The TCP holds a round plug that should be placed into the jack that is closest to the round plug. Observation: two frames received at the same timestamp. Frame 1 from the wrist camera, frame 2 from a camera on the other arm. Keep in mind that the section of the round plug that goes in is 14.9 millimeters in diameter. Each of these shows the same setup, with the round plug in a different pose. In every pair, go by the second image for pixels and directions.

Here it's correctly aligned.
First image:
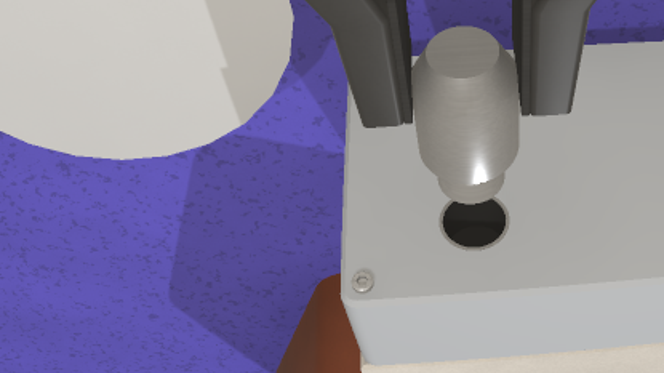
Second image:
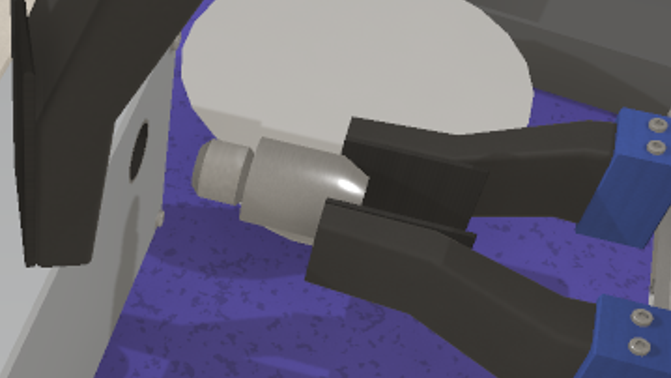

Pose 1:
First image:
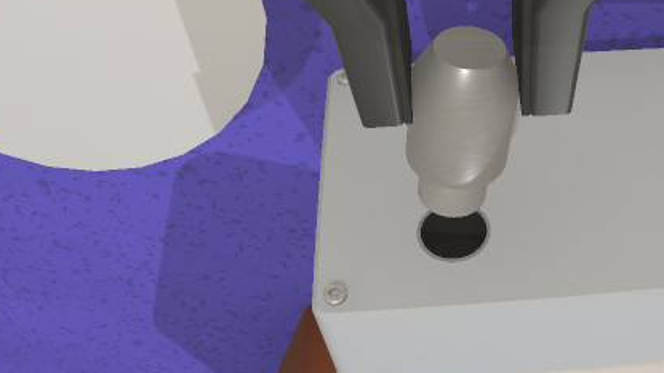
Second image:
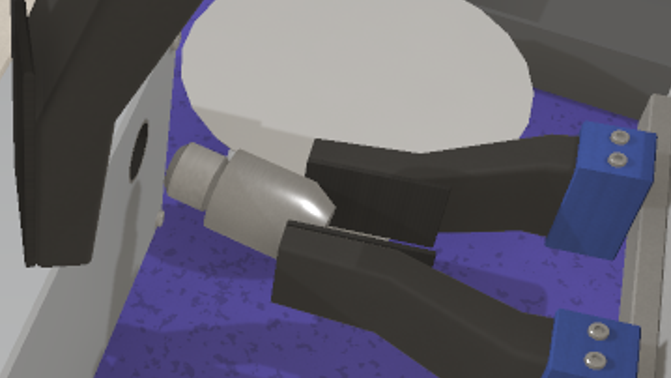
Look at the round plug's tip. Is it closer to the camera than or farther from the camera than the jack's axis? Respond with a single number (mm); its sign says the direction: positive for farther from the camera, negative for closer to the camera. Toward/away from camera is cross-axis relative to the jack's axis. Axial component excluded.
1.5

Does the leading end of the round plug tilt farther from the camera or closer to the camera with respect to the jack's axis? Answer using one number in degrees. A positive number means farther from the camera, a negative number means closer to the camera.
2

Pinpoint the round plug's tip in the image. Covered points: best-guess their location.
(173, 165)

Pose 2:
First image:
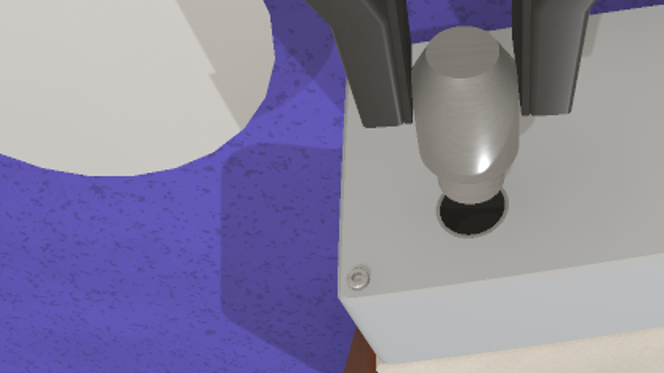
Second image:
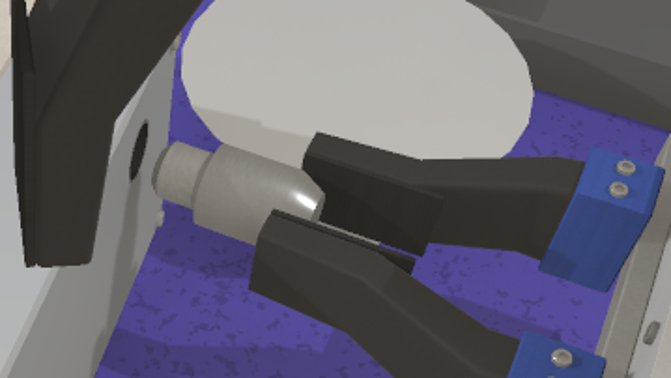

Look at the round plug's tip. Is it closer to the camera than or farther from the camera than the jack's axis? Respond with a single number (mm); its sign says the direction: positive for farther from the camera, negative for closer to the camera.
0.9

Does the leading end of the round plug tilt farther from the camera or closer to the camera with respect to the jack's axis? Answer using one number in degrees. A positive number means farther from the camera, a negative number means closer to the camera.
6

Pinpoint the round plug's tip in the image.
(160, 166)

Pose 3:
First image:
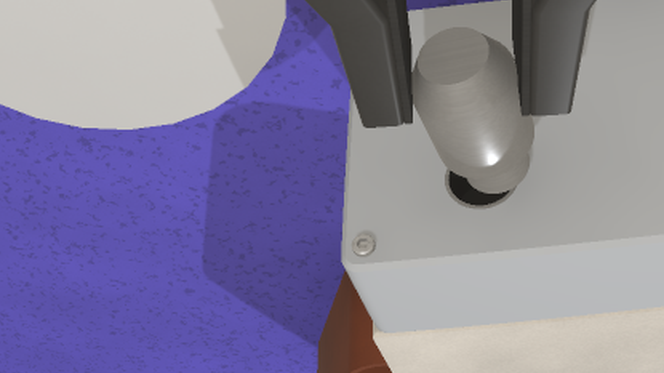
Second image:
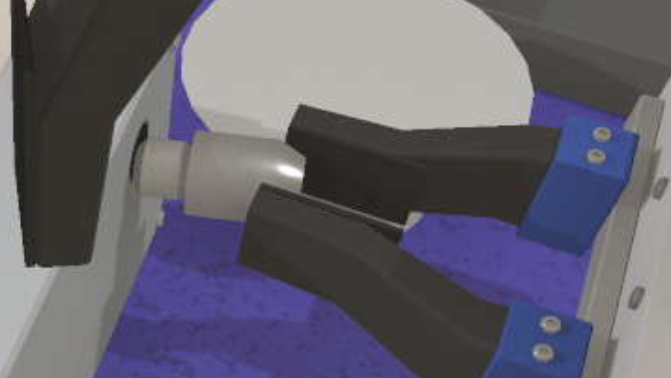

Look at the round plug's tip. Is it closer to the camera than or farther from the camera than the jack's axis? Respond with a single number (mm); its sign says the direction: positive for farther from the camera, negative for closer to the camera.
-2.2

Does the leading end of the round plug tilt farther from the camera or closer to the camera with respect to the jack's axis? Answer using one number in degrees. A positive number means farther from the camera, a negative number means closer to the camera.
-3

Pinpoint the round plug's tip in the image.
(136, 165)
